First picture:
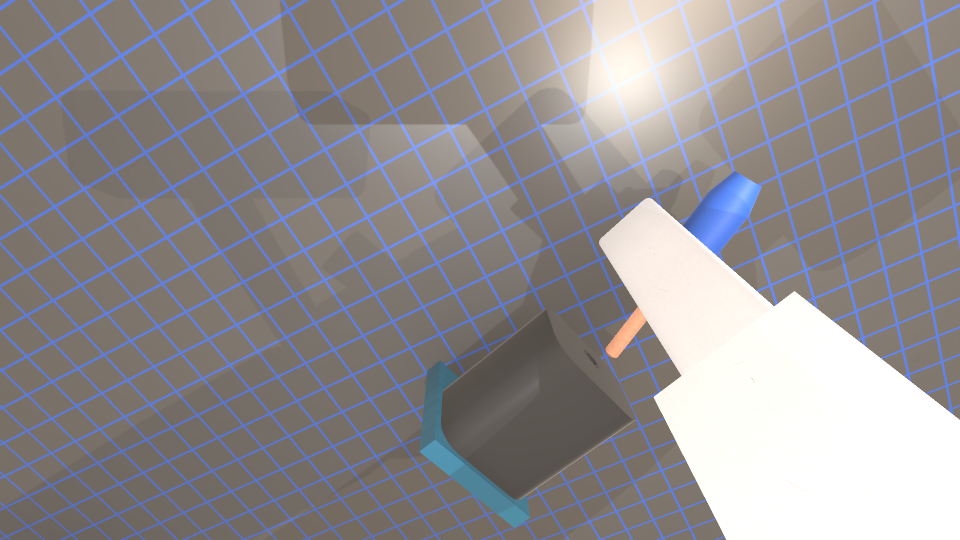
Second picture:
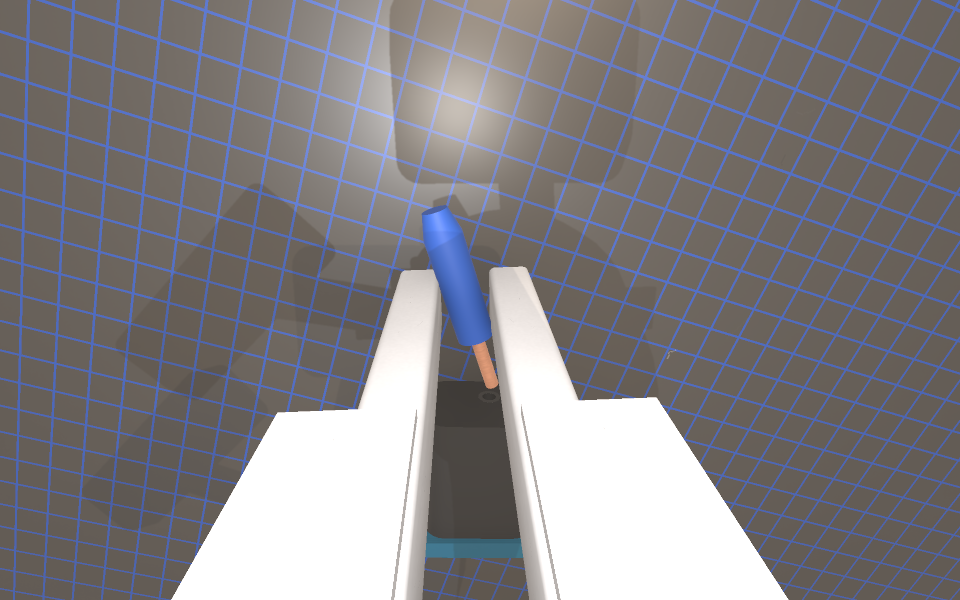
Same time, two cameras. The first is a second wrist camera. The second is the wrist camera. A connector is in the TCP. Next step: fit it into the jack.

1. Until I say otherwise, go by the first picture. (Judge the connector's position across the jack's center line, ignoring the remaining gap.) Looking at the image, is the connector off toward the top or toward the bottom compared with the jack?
It's off toward the bottom of the image.

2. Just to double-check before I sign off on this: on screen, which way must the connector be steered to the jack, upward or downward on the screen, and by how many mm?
Upward, 2 mm

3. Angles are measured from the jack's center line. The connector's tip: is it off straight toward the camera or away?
Away, by 13°.

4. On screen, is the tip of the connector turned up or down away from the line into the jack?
down

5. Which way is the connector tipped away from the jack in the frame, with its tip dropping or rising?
dropping

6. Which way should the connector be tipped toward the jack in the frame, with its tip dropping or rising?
rising

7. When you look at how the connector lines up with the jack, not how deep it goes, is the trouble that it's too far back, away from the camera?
No
